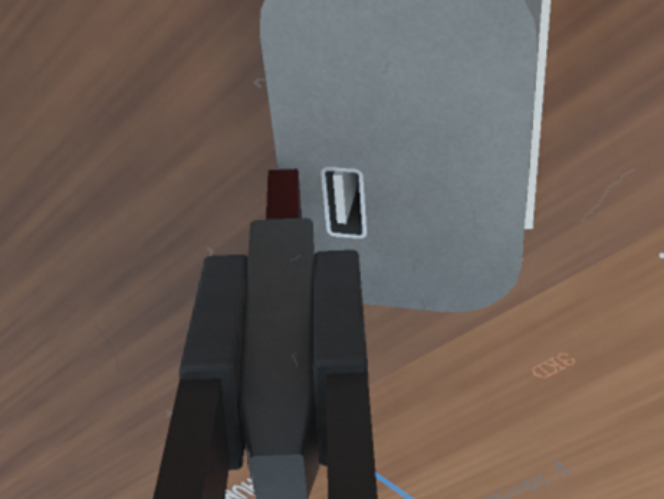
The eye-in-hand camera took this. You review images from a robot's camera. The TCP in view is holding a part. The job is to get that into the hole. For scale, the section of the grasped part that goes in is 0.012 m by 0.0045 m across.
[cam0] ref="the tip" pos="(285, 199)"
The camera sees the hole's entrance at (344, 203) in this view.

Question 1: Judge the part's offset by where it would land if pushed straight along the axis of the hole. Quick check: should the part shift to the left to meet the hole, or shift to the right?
It should shift to the right.
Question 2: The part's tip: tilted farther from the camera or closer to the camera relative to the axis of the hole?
farther
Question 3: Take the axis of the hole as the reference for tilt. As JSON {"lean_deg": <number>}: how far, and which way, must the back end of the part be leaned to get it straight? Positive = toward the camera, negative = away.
{"lean_deg": -5}
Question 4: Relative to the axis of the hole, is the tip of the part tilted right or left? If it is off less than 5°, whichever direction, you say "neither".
left
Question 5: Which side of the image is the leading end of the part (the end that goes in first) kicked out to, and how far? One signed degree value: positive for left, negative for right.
13°
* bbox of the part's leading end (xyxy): [267, 167, 303, 230]
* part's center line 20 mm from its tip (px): (283, 294)
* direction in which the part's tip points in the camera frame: [-0.02, -0.62, 0.78]
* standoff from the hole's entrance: 3.7 mm
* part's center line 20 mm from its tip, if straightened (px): (249, 294)
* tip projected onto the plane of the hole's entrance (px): (291, 184)
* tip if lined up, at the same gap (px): (339, 219)
